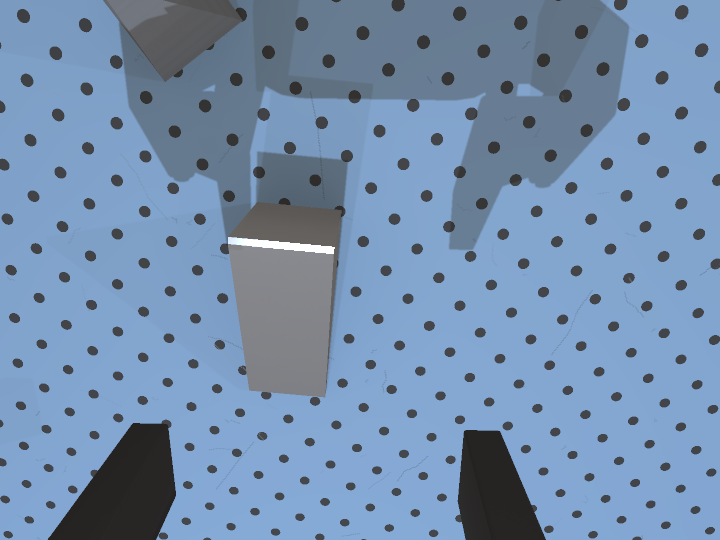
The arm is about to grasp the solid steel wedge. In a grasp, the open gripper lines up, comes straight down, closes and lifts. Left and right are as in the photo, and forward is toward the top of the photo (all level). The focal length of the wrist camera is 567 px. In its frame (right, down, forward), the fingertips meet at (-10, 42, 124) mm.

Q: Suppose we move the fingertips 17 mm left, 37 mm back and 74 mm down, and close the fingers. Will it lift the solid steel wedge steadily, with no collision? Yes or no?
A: No

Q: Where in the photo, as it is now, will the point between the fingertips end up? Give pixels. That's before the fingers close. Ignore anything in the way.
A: (290, 415)

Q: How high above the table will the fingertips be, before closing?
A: 13 mm
